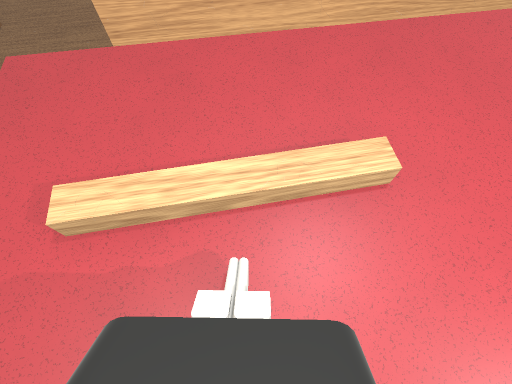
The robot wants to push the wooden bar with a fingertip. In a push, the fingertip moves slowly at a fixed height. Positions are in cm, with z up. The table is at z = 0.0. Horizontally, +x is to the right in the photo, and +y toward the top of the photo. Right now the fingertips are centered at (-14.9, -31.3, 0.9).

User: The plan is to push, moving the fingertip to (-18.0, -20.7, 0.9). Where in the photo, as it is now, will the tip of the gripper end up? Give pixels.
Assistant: (203, 131)

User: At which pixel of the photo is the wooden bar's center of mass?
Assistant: (232, 184)

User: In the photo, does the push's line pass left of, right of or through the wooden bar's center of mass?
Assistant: Left of it

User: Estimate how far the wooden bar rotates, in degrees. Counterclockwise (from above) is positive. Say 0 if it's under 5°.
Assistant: -30
